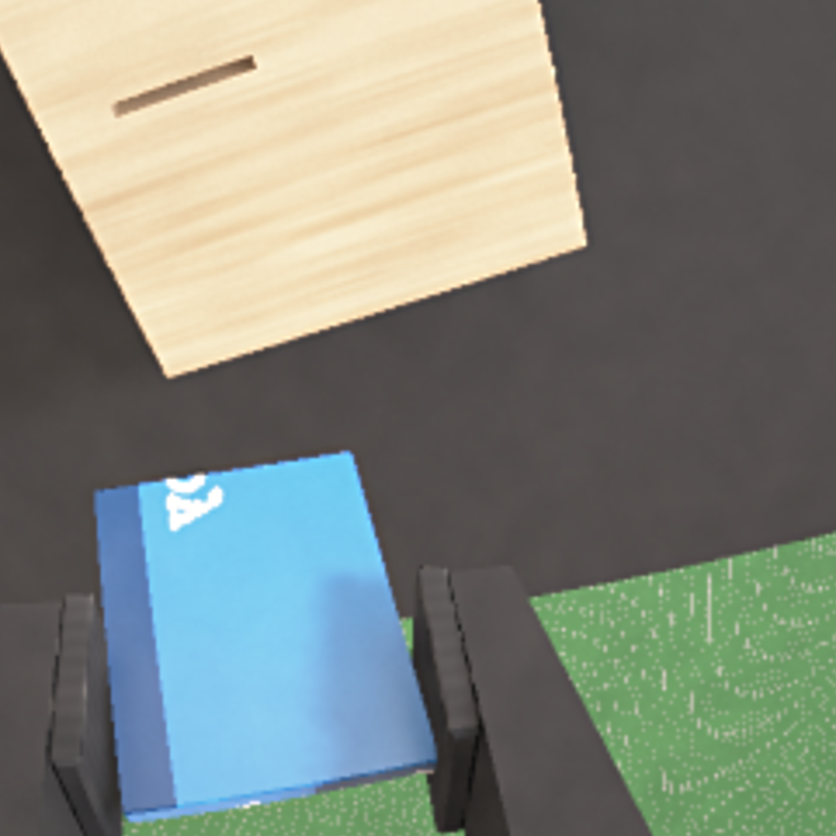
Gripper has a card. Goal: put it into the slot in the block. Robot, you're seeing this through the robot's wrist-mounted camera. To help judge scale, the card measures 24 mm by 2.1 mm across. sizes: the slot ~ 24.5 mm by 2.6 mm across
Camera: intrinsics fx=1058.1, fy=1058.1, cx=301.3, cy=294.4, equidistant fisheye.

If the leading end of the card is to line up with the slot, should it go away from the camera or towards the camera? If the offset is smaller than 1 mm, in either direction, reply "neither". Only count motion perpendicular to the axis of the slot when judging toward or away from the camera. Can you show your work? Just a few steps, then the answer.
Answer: Leading end at (223, 477), slot at (182, 86)
Gap along the axis ≈ 87.0 mm
Pushed straight in, it lands at (200, 83)
Its miss has a component of 3.0 px towards the camera
Scale that way ≈ 5.63 px/mm
Offset = 3.0 / 5.63 = 0.5 mm
Final answer: neither

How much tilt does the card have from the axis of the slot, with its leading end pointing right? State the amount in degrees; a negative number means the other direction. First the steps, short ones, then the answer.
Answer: Leading end at (223, 477)
30 mm back along its center line: (278, 772)
If it were straight, that would be at (245, 762)
The difference has a component of 33.1 px right
At about 13.34 px/mm, that's 33.1 / 13.34 = 2.5 mm
Its back end leans asin(2.5 / 30) = 5° that way, so its leading end points left
Final answer: -5

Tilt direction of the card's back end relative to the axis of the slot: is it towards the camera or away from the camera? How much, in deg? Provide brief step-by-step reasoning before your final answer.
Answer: If it were straight, the card would be seen about 46° from end-on
It's seen about 51° from end-on
Its back end leans 51 - 46 = 5° away from the camera, so its leading end points towards the camera
Final answer: Away, 5°

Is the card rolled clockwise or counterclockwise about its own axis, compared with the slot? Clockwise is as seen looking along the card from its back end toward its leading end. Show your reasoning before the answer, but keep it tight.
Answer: Across its leading end, its midline runs from (96, 496) to (350, 457)
Matched to the slot, that would run from (106, 516) to (345, 436)
So it's rolled about 15° clockwise
Final answer: Clockwise

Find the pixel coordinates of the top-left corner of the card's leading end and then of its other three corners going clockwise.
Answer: (94, 489), (350, 450), (350, 464), (98, 503)

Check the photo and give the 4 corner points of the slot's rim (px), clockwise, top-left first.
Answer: (109, 104), (252, 54), (257, 68), (115, 118)

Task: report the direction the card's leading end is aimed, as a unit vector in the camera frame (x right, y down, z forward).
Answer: [-0.18, -0.64, 0.74]

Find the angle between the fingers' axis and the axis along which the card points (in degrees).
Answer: 9°

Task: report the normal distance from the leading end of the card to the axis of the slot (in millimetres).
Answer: 3.0 mm
